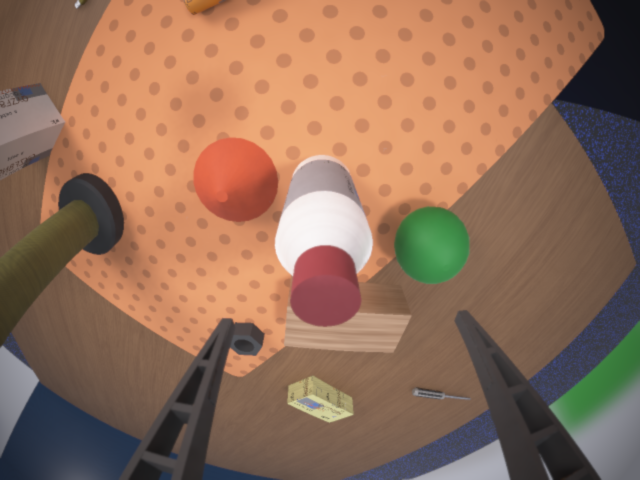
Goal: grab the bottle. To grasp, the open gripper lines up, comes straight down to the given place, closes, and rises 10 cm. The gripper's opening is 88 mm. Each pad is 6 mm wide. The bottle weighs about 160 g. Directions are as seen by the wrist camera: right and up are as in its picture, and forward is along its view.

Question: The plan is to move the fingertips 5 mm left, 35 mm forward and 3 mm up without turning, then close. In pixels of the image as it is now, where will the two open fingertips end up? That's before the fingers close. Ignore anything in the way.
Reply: (244, 297) and (416, 293)

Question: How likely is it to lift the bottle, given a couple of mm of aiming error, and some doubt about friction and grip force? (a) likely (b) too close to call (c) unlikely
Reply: c

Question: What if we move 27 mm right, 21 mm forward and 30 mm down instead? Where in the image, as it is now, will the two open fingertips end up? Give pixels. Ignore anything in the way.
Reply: (307, 371) and (476, 356)

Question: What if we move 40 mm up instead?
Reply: (231, 217) and (458, 214)

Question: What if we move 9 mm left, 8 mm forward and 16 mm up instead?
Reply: (218, 278) and (431, 274)

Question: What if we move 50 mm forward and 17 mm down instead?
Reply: (261, 326) and (414, 322)

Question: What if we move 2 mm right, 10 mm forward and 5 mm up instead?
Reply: (245, 304) and (451, 297)

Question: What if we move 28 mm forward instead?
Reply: (251, 306) and (430, 301)

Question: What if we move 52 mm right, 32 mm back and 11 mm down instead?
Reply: (386, 392) and (587, 344)
